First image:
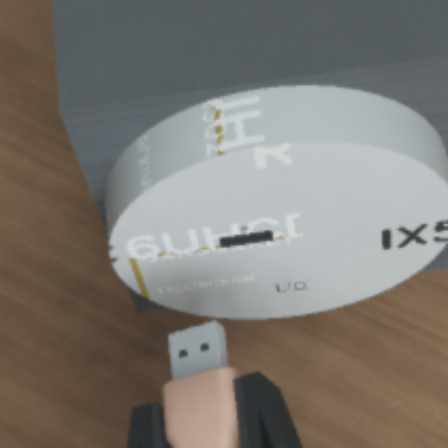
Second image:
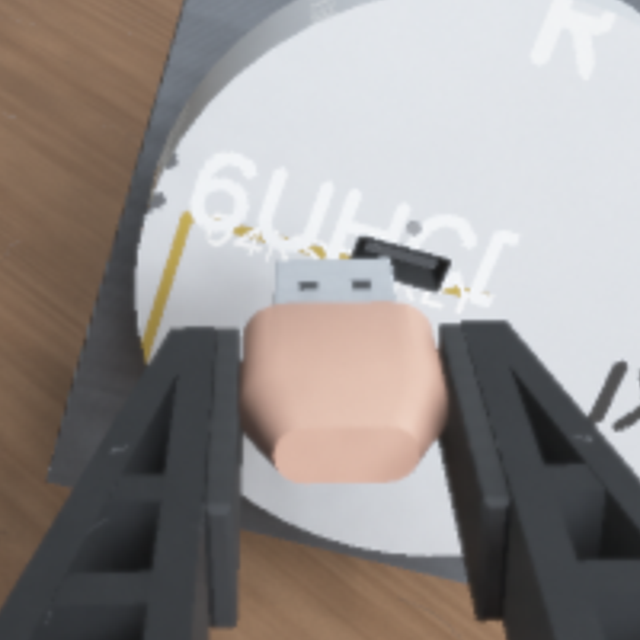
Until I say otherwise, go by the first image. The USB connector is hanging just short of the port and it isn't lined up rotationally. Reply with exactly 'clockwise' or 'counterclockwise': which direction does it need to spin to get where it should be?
clockwise

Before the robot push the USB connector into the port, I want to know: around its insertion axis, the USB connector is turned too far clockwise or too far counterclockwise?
Too far counterclockwise

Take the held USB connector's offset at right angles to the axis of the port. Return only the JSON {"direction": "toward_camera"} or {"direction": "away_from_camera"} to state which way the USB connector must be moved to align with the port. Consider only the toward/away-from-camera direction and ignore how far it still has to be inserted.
{"direction": "away_from_camera"}

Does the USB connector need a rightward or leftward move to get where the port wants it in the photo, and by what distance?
Rightward, 13.9 mm
